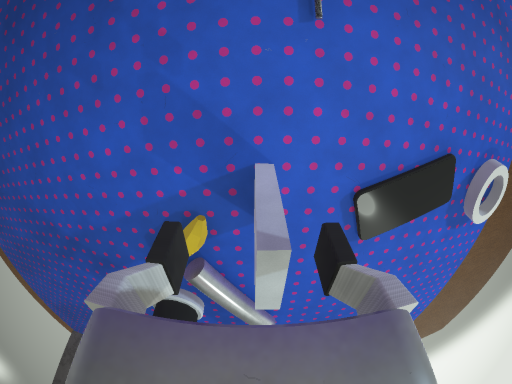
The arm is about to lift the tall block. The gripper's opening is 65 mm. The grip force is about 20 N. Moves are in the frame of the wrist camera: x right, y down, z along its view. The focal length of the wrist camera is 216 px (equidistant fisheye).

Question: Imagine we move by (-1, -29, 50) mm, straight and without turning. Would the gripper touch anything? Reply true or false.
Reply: true

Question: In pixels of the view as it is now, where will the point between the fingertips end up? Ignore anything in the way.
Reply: (251, 184)
